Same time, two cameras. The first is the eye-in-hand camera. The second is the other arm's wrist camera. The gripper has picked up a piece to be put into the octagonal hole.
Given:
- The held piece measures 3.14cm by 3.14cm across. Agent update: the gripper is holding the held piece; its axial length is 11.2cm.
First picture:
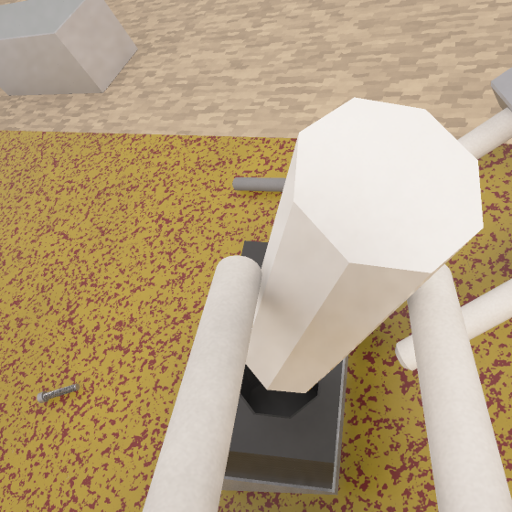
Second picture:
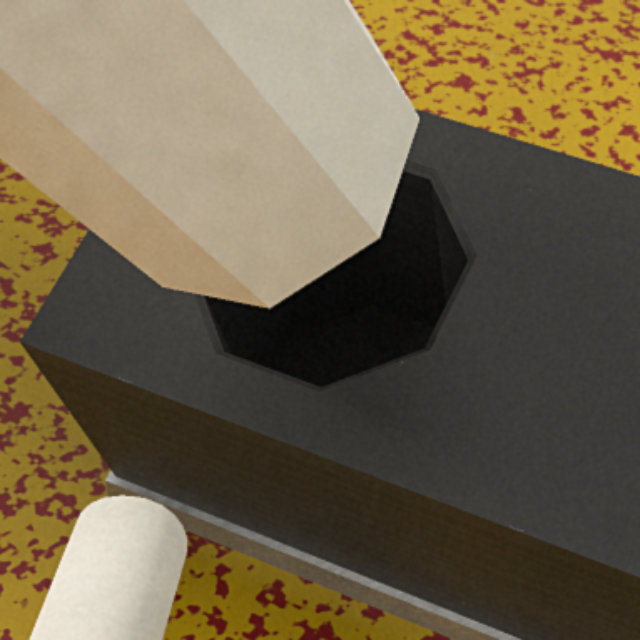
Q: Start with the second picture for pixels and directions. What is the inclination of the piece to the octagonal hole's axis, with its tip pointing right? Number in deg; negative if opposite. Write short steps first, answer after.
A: Tip at [264, 157]
20 mm back along its center line: [169, 51]
If it were straight, that would be at [222, 20]
The difference has a component of 59.4 px left
At about 11.11 px/mm, that's 59.4 / 11.11 = 5.3 mm
Its tail end leans asin(5.3 / 20) = 15° that way, so its tip points right
=> 15
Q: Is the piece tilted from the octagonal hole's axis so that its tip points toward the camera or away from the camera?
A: away
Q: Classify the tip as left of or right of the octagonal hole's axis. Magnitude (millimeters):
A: left, 3.7 mm
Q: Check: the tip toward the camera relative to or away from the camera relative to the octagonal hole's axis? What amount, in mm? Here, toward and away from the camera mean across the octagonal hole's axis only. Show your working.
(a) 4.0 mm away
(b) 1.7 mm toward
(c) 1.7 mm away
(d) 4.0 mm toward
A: The second picture: tip at [264, 157], octagonal hole at [328, 259]
The first picture: tip at [289, 345], octagonal hole at [278, 373]
Let g be the gap along the axis, d the offset away from the second picture's camera, and s the offset to the right in the second picture
s ≈ -3.7 mm
In the second picture it looks 11.7 mm out along the axis: 0.56 g + 0.83 d + 0.02 s = 11.7
In the first picture it looks 8.8 mm out along the axis: 0.39 g - 0.36 d + 0.85 s = 8.8
Solving: g = 26.9 mm, d = -4.0 mm
=> d
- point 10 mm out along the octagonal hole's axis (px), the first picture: [276, 363]
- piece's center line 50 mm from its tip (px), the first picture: [317, 299]
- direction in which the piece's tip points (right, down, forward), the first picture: [-0.17, 0.40, 0.90]
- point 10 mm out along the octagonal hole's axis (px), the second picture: [315, 212]
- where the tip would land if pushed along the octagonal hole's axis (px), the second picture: [306, 295]
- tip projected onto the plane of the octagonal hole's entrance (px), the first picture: [292, 375]
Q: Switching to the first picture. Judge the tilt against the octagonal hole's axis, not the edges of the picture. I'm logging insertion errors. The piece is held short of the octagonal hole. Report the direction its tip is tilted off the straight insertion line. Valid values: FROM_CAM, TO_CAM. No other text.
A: FROM_CAM
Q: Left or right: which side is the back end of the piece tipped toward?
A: Right
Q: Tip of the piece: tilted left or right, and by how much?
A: Left by 9°
